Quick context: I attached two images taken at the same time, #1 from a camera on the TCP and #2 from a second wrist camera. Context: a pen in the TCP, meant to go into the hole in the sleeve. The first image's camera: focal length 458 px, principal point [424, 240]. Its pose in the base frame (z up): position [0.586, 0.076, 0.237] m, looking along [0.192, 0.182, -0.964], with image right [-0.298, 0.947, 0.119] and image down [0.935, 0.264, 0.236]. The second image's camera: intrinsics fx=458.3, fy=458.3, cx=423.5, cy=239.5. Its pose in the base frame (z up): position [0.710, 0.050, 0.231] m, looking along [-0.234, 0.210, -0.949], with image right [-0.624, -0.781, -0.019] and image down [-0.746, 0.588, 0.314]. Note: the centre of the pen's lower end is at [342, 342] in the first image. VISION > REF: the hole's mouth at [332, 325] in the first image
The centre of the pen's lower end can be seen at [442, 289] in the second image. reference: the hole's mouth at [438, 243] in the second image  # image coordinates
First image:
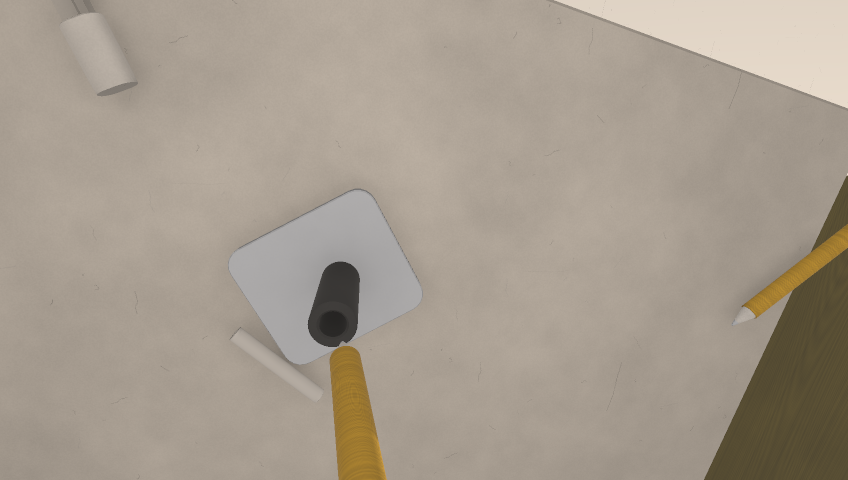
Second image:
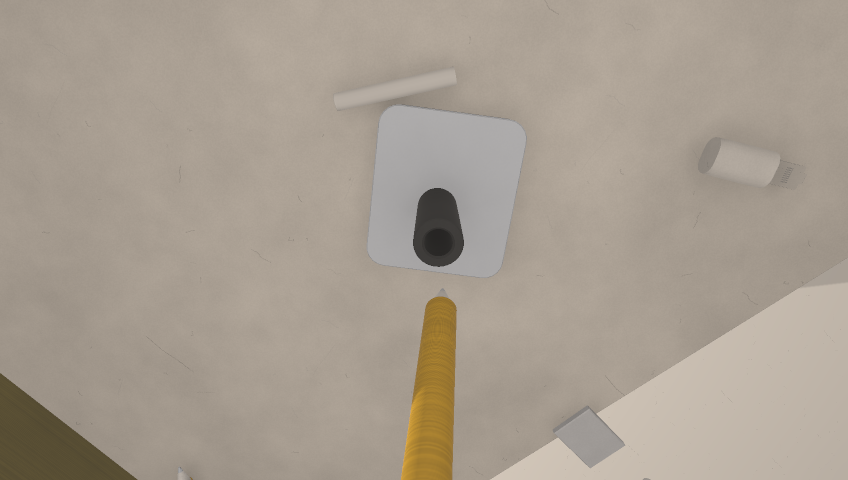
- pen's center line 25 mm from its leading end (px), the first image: [348, 379]
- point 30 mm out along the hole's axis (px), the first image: [326, 361]
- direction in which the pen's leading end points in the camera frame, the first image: [-0.23, -0.23, 0.95]
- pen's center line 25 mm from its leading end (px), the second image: [439, 333]
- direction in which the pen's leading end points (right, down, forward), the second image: [0.08, -0.40, 0.91]
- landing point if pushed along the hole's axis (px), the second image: [441, 261]
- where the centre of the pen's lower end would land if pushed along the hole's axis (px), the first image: [346, 312]
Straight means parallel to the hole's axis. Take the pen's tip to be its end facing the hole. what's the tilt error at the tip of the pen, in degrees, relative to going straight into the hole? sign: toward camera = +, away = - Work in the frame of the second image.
+5.3°
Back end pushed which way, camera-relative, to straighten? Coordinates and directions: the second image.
Toward the camera.
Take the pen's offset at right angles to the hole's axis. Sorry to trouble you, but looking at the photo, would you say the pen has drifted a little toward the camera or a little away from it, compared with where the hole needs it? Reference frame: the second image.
away
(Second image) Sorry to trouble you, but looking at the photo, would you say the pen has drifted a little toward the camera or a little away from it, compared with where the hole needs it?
away
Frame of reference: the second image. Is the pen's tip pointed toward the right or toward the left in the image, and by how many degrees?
Toward the right, 3.7°
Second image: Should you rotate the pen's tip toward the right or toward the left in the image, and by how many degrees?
Toward the left, 3.7°
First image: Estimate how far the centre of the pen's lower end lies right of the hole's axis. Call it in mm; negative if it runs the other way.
+4.5
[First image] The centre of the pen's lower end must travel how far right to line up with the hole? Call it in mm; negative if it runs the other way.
-4.5
